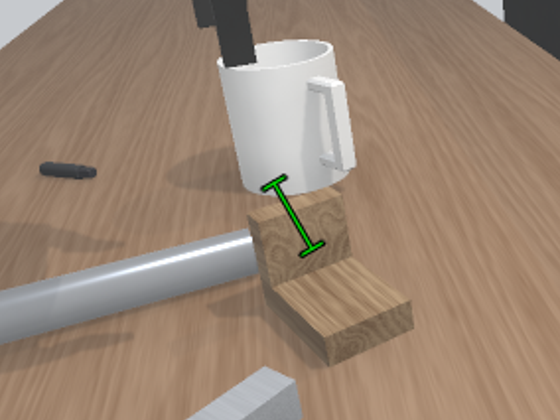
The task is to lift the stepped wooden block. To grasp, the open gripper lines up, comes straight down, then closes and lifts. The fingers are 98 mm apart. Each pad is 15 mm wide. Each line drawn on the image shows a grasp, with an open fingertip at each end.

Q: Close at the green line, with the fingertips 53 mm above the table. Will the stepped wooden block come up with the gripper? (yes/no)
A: yes
